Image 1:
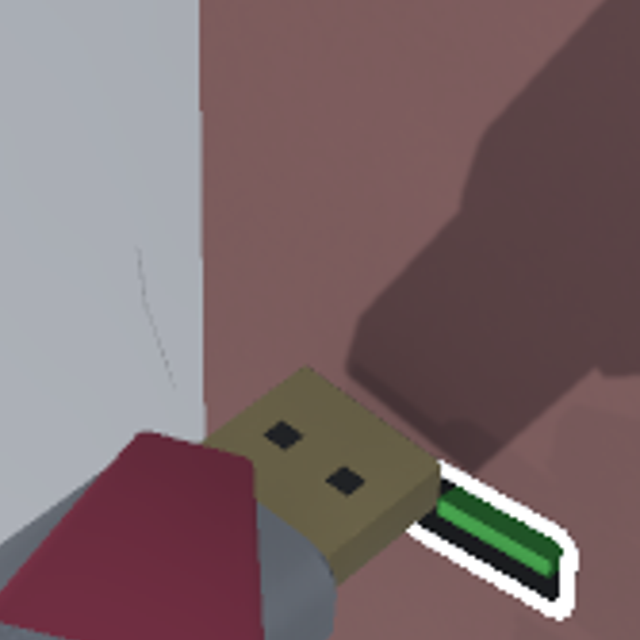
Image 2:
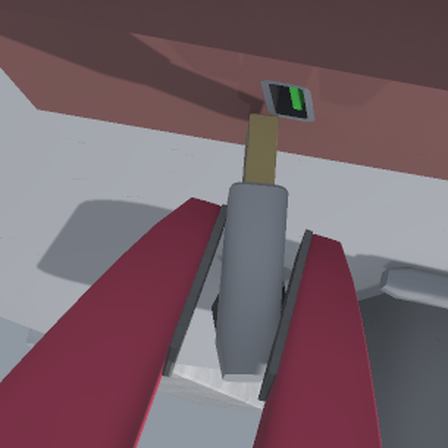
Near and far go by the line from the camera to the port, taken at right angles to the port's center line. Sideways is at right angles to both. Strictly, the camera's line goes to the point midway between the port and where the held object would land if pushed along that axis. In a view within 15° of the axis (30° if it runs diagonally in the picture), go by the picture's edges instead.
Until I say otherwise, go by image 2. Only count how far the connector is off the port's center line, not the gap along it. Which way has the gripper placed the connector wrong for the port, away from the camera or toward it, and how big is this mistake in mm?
Away from the camera, 9.0 mm.
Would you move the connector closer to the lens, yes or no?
Yes
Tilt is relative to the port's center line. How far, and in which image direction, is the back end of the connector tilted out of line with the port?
8° to the right
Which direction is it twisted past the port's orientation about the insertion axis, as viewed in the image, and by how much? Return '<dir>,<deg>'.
clockwise,10
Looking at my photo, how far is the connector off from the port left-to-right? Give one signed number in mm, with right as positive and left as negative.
-3.3 mm
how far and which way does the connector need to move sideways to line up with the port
3.3 mm right
